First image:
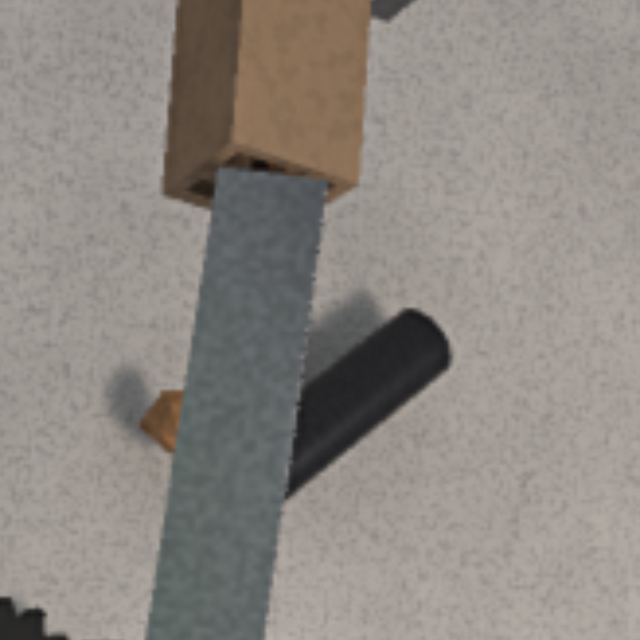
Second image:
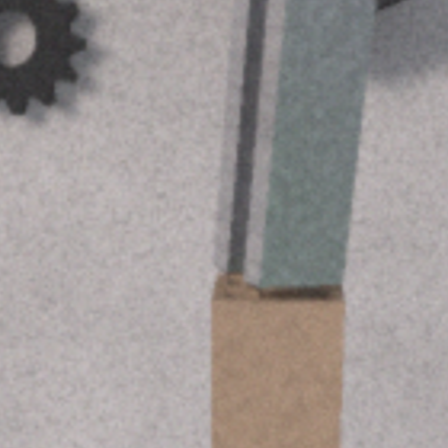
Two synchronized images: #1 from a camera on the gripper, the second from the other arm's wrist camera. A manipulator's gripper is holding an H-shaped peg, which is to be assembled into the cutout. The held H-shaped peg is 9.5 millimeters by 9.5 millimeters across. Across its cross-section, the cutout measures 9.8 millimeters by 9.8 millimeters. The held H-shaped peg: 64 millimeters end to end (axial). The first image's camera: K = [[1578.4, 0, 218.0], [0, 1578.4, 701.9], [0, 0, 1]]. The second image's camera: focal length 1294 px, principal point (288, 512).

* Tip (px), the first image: (272, 195)
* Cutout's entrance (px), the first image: (258, 189)
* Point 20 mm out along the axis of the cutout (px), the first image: (242, 404)
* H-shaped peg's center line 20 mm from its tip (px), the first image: (241, 408)
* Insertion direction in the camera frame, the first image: [0.07, -0.99, 0.12]
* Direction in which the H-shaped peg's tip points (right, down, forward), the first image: [0.14, -0.98, 0.16]
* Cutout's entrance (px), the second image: (278, 287)
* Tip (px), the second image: (276, 279)
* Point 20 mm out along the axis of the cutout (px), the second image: (281, 80)
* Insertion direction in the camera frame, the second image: [-0.02, 0.93, 0.38]
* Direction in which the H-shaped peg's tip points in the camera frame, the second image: [-0.10, 0.92, 0.38]
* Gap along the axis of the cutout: 1.4 mm
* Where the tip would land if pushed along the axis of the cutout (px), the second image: (276, 292)
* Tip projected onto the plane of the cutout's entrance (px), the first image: (274, 180)

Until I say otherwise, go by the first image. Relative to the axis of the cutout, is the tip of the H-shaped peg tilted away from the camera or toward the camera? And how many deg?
Away, 2.6 degrees

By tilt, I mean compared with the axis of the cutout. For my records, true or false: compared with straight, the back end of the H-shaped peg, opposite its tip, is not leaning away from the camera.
True

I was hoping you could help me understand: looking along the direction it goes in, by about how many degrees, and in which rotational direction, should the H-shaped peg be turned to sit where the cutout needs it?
30.5° clockwise

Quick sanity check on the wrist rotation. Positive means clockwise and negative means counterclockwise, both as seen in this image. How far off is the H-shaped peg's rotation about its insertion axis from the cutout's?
-30.5°

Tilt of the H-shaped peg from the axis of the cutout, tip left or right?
Right

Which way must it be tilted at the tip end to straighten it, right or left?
left

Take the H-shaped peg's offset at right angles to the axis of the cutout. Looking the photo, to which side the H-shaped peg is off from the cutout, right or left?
Right

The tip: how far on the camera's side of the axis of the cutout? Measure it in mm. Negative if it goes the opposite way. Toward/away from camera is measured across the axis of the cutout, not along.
2.0

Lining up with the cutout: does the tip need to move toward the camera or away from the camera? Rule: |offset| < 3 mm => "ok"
ok
